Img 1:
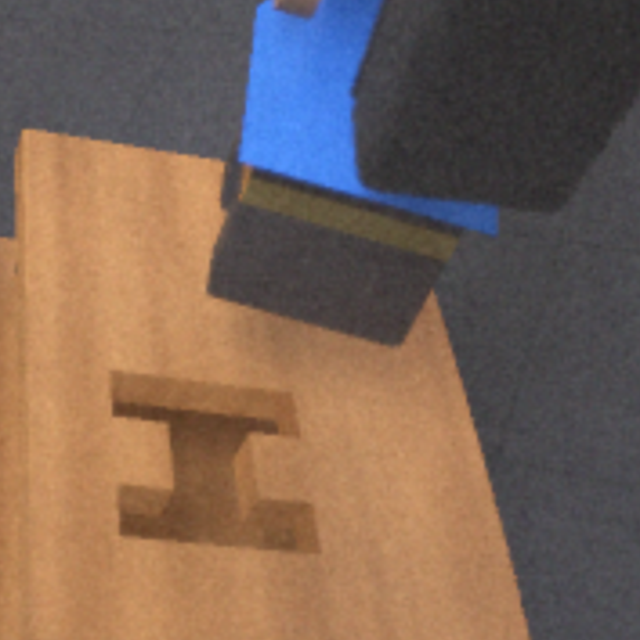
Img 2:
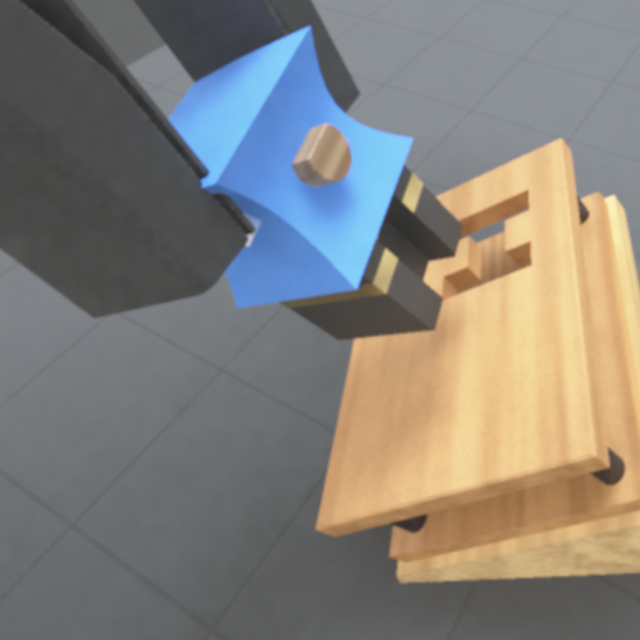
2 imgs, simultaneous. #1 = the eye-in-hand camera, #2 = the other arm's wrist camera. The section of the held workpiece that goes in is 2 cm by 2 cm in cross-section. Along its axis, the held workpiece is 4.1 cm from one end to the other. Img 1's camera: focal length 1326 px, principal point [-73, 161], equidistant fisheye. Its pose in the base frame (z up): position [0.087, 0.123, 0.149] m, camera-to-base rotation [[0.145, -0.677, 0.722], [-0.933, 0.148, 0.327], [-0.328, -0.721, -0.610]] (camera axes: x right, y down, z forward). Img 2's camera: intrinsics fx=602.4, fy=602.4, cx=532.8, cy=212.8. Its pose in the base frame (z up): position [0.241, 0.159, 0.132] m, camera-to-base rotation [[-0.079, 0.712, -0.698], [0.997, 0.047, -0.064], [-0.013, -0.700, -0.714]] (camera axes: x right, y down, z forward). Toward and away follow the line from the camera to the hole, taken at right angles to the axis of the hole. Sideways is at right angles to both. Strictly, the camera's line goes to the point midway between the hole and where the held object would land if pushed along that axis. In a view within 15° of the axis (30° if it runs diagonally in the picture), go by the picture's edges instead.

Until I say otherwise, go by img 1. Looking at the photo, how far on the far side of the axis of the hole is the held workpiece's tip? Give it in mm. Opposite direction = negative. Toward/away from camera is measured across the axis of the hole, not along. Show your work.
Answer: Img 1: tip at [306, 259], hole at [213, 460]
Img 2: tip at [404, 284], hole at [486, 243]
Let g be the gap along the axis, d the offset away from img 1's camera, and s the offset to the right in img 1
s ≈ -1.4 mm
In img 1 it looks 22.3 mm out along the axis: 0.66 g + 0.75 d + 0.01 s = 22.3
In img 2 it looks 4.7 mm out along the axis: 0.79 g - 0.3 d + 0.54 s = 4.7
Solving: g = 13.6 mm, d = 17.7 mm
=> +17.7
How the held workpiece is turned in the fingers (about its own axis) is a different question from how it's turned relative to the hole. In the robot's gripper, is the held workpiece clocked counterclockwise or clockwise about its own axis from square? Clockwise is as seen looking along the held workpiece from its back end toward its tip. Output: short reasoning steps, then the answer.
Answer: Across its tip, its midline runs from [217, 233] to [392, 284]
Square in the fingers, that would run from [217, 243] to [391, 274]
So it's rolled about 9° clockwise
=> clockwise
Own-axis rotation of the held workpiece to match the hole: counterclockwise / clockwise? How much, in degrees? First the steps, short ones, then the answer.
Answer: Across its tip, its midline runs from [217, 233] to [392, 284]
Matched to the hole, that would run from [218, 248] to [390, 269]
So it's rolled about 13° clockwise
=> counterclockwise, 13 degrees
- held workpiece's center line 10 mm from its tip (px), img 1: [339, 184]
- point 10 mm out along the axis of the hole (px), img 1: [248, 398]
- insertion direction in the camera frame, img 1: [-0.17, 0.74, 0.65]
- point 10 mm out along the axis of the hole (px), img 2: [457, 213]
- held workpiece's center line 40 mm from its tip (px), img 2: [211, 126]
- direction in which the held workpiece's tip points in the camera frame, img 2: [0.47, 0.58, 0.66]
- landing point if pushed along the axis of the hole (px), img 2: [451, 323]
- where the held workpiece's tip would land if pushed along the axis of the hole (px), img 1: [260, 346]
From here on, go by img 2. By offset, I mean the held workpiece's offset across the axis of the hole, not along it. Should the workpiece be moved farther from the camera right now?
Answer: Yes
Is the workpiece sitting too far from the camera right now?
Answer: No
